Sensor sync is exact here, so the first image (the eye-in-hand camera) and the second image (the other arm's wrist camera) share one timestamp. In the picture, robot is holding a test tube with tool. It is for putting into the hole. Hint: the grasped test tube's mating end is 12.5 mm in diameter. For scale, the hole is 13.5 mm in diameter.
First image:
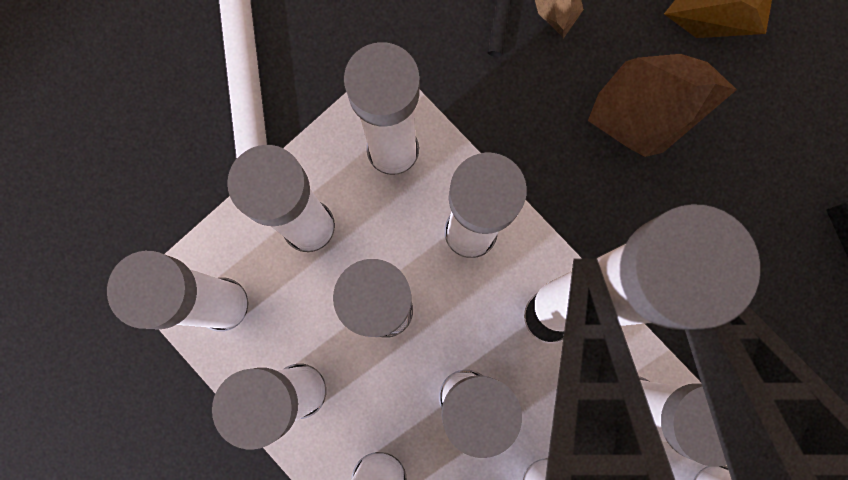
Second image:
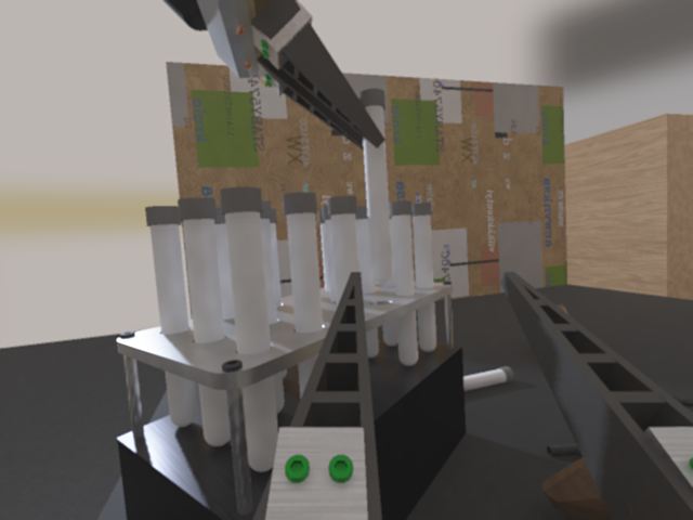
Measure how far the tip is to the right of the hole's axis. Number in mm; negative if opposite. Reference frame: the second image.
1.8
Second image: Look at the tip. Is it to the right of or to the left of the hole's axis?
right
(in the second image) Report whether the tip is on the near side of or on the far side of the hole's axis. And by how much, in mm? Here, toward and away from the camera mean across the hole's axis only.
1.0 mm to the far side
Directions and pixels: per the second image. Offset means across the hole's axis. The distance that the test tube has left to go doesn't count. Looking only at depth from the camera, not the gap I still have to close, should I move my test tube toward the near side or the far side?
Toward the near side.
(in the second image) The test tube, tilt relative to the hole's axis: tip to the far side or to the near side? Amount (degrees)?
0°
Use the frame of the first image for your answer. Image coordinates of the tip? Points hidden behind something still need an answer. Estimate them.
(556,306)
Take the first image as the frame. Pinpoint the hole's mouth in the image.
(551,316)
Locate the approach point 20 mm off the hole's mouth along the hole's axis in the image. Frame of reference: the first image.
(563,313)
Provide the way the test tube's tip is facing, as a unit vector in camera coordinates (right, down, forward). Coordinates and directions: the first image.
[0.00, 0.13, 0.99]
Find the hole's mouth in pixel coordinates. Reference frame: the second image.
(380,302)
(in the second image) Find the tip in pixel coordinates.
(382,282)
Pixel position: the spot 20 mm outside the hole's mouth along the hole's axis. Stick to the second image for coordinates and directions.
(378,269)
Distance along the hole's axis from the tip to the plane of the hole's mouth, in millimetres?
11.8 mm
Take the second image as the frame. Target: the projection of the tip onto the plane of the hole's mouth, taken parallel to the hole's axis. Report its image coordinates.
(383,302)
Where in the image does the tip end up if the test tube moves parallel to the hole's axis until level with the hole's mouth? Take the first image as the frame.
(549,308)
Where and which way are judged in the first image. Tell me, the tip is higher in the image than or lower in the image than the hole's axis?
higher
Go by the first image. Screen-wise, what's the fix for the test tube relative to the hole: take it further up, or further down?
Take it further down on the screen.
